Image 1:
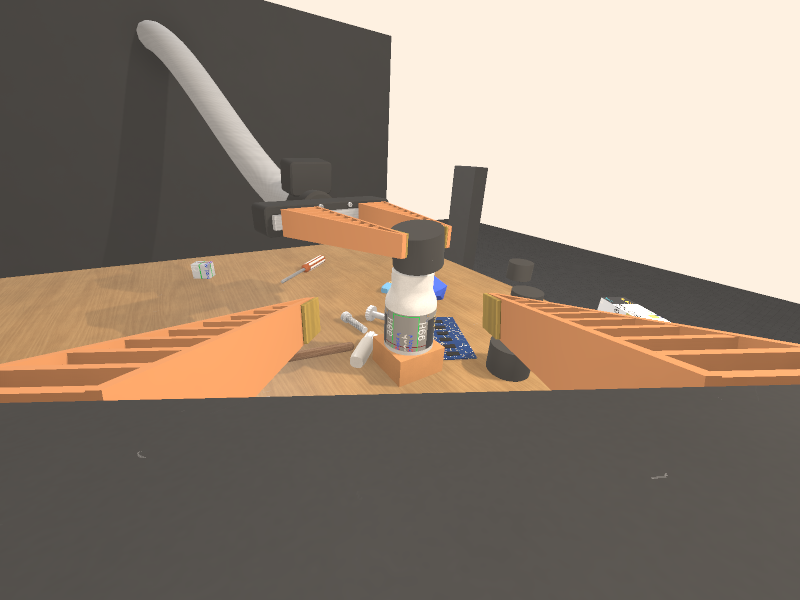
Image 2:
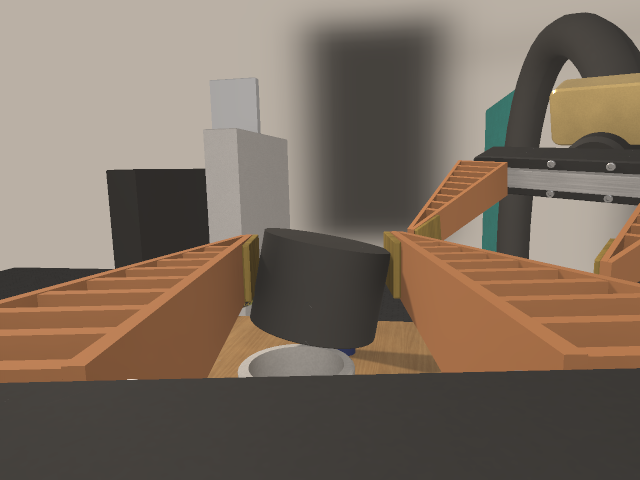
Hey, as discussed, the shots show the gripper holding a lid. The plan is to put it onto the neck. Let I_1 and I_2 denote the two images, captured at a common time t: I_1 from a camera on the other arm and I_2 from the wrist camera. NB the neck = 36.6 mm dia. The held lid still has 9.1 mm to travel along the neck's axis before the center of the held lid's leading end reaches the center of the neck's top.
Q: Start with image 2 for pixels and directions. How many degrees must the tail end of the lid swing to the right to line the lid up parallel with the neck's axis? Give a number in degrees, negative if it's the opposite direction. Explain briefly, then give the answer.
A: Leading end at (312, 325)
20 mm back along its center line: (323, 267)
If it were straight, that would be at (310, 266)
The difference has a component of 12.4 px to the right
At about 3.06 px/mm, that's 12.4 / 3.06 = 4.1 mm
Its tail end leans asin(4.1 / 20) = 12° that way, so its leading end points to the left
So: -12
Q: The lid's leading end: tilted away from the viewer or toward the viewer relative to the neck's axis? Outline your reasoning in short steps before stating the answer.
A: If it were straight, the lid would be seen about 71° from end-on
It's seen about 74° from end-on
Its tail end leans 74 - 71 = 3° away from the viewer, so its leading end points toward the viewer
So: toward
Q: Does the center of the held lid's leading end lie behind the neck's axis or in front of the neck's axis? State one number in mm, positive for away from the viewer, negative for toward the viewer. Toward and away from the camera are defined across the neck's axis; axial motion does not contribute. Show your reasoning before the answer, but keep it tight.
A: Image 2: leading end at (312, 325), neck at (296, 364)
Image 1: leading end at (418, 263), neck at (413, 269)
Let g be the gap along the axis, d the offset away from image 2's camera, and s the offset to the right in image 2
s ≈ 5.5 mm
In image 2 it looks 12.1 mm out along the axis: 0.92 g + 0.4 d - 0.01 s = 12.1
In image 1 it looks 3.7 mm across the axis (right is positive): 0.77 d - 0.64 s = 3.7
Solving: g = 9.1 mm, d = 9.4 mm
So: 9.4
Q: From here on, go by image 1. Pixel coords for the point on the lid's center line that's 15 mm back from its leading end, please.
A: (417, 246)
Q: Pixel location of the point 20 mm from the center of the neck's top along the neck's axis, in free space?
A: (414, 246)
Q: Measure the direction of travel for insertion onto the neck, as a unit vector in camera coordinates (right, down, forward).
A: [-0.05, 0.91, 0.41]
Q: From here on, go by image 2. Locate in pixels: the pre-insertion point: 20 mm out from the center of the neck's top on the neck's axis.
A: (294, 302)
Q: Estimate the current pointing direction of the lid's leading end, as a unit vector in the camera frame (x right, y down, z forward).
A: [-0.18, 0.98, 0.10]
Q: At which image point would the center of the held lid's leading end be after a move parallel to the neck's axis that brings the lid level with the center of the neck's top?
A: (313, 352)
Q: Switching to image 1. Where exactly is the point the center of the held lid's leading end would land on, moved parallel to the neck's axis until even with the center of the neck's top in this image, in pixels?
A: (417, 273)
